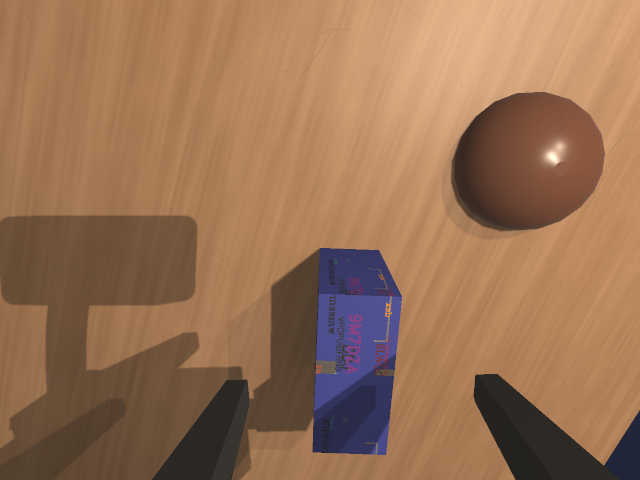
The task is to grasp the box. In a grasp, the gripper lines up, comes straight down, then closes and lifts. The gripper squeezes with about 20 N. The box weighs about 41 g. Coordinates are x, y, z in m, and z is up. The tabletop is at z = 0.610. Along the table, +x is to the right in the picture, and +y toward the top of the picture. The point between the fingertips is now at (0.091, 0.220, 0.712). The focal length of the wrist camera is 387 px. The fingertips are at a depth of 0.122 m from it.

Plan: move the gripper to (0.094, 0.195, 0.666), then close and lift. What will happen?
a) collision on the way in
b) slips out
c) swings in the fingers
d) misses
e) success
e
